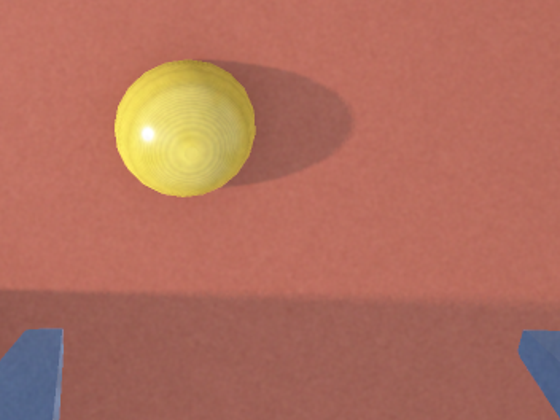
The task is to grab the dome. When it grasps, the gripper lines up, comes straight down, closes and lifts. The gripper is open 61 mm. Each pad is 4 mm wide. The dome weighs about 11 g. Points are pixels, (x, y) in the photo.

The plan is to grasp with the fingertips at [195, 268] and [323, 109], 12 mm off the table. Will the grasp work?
No.
